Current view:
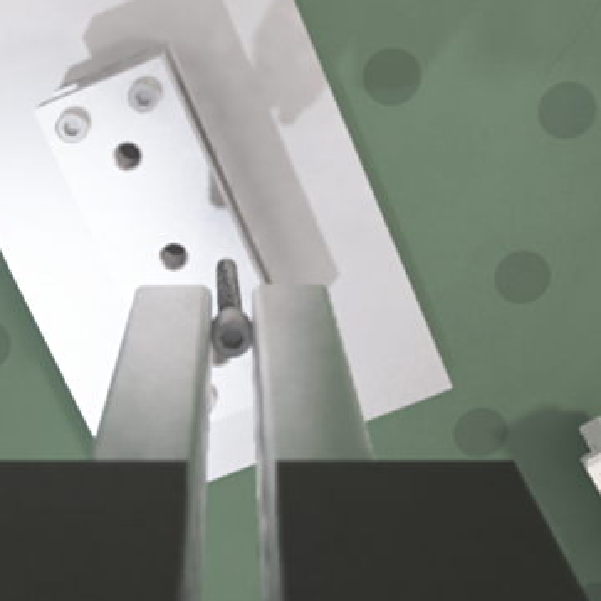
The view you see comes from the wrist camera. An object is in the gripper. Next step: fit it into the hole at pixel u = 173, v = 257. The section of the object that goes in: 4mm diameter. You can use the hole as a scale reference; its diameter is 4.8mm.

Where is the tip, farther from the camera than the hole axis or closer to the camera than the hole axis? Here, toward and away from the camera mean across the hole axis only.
closer
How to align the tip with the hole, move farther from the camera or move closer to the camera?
farther
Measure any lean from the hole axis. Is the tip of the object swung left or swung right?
It's swung left.
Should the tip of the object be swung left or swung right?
It should be swung right.
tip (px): [226, 267]
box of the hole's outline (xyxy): [161, 245, 186, 269]
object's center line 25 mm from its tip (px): [231, 325]
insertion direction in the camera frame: [0.00, -0.19, 0.98]
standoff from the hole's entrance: 10.7 mm
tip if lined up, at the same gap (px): [169, 278]
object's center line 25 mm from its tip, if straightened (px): [225, 328]
